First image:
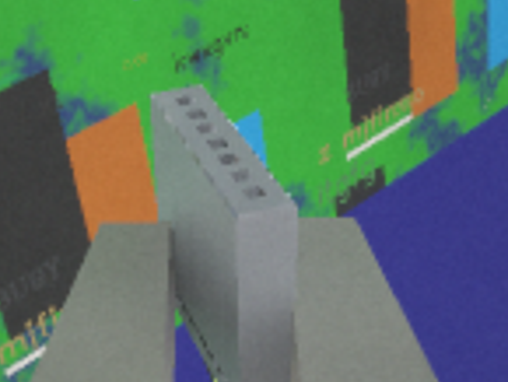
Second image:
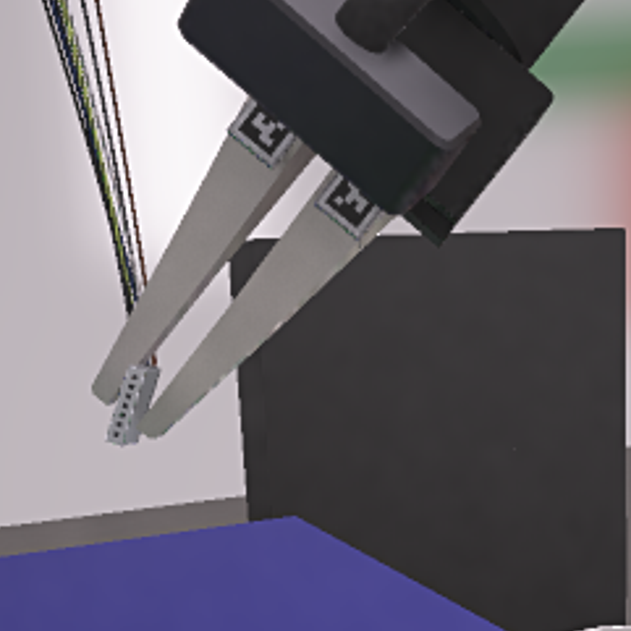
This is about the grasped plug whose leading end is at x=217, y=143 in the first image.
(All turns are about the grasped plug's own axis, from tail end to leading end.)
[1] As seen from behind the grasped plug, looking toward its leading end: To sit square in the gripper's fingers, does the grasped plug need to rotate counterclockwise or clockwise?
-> counterclockwise
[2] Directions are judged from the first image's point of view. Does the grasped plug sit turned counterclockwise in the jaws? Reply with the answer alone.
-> yes
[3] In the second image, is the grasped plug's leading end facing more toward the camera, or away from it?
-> toward
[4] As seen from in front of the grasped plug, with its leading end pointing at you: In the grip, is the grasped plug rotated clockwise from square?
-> no
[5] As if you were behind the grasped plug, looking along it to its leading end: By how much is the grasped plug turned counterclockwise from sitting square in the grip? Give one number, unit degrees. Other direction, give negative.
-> -20
